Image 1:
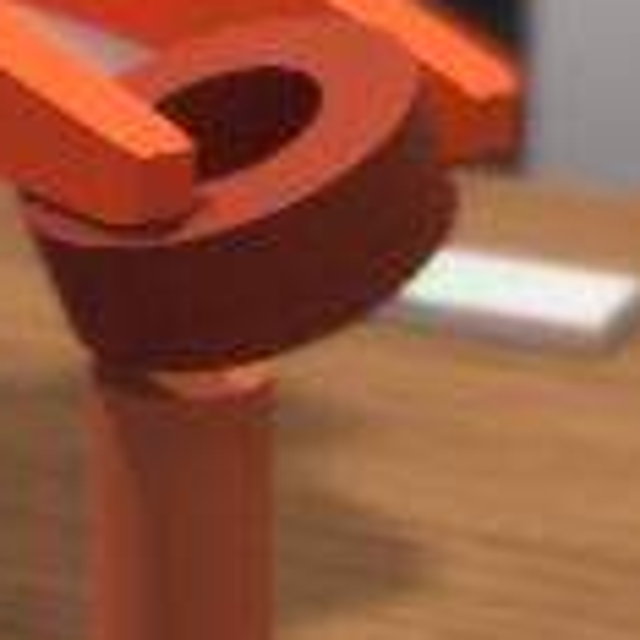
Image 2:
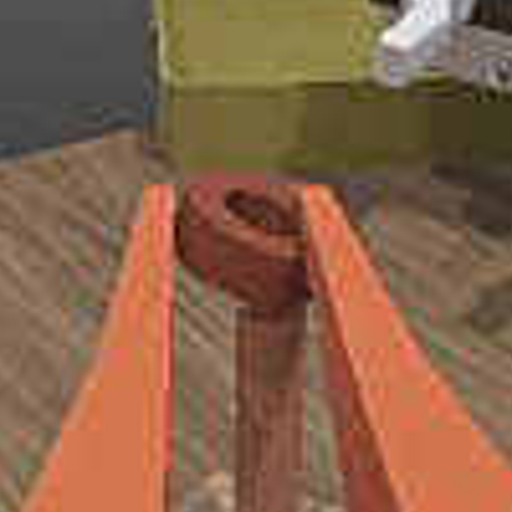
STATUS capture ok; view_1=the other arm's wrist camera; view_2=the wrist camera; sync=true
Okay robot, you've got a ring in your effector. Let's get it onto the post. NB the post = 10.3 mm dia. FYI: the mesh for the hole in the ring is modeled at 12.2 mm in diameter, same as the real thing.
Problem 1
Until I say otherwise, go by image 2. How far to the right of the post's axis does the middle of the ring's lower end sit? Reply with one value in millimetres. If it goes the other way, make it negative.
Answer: -4.5
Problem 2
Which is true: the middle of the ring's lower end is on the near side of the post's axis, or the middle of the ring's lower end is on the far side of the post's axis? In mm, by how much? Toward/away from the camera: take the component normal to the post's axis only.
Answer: 1.0 mm to the far side
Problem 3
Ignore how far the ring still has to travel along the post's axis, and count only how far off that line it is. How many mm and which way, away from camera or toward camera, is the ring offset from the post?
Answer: 1.0 mm away from the camera.
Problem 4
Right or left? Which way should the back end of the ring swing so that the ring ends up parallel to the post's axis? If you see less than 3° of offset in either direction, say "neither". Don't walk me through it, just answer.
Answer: Left
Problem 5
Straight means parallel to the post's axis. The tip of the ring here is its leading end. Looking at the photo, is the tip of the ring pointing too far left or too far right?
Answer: It's pointing too far left.
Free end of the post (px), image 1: (182, 365)
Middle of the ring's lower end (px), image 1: (263, 252)
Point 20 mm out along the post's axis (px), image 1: (181, 13)
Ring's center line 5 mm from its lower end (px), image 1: (234, 177)
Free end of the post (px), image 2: (272, 303)
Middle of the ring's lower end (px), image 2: (241, 262)
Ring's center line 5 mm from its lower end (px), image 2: (255, 233)
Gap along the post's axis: 6.1 mm
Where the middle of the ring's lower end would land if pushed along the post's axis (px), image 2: (240, 299)
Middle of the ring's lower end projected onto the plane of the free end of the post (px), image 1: (262, 356)
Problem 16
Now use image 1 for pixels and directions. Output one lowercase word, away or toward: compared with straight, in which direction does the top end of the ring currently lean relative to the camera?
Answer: toward
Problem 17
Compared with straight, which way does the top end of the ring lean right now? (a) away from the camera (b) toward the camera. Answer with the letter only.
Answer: b
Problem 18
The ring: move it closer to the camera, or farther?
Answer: Closer
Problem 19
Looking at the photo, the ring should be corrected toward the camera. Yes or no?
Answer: Yes
